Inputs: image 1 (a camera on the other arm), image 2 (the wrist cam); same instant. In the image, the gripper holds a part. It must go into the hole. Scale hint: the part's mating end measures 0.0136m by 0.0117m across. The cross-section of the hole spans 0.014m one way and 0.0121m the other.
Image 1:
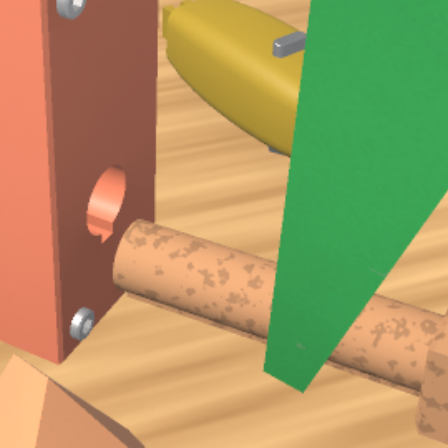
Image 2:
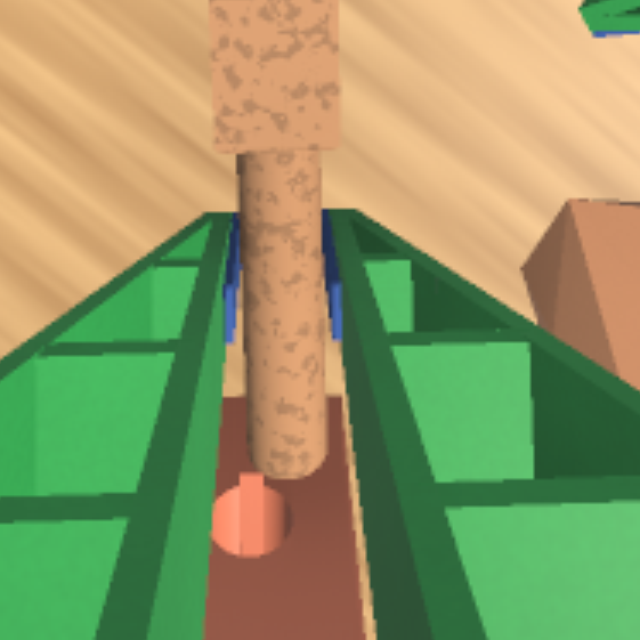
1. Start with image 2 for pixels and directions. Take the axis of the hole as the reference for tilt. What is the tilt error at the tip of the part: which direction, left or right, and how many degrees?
Right, 1.6°
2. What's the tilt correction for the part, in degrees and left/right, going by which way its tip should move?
1.6° left
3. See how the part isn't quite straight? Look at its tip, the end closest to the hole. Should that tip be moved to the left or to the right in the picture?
Left
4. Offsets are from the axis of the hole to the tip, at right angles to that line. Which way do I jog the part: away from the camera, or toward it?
toward
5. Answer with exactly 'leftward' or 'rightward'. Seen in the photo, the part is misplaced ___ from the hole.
rightward
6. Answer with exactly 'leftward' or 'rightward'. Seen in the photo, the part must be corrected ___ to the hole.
leftward
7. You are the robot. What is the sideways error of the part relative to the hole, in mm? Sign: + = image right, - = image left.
+5.3 mm
